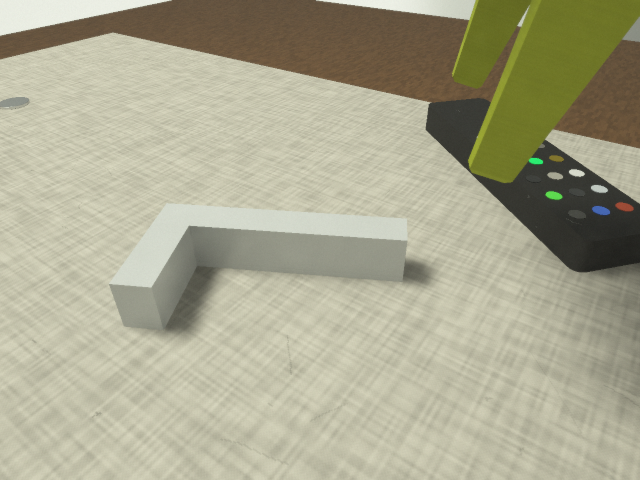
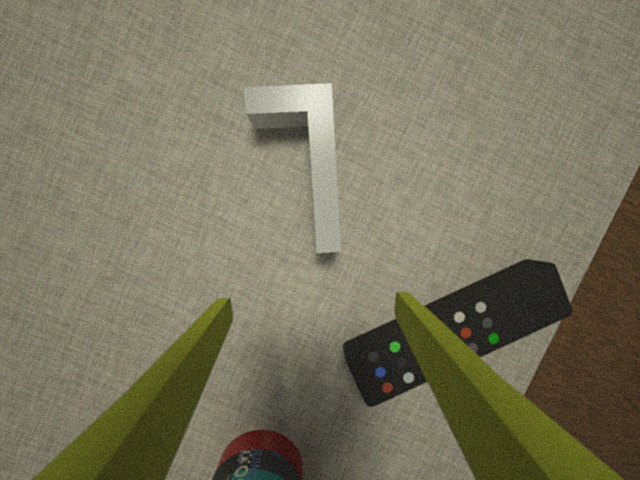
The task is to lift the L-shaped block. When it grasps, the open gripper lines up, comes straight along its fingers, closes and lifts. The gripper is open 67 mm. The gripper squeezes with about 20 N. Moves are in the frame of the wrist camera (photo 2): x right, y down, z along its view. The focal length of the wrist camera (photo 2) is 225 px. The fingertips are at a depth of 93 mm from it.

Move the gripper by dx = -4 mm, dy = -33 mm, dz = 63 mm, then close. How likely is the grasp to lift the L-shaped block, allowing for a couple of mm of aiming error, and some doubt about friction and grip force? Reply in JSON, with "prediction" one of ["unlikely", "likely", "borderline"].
{"prediction": "likely"}

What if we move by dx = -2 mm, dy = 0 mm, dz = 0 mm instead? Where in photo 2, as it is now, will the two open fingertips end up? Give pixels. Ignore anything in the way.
(227, 307) and (390, 302)

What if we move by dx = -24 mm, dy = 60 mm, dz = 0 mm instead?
(173, 455) and (337, 445)
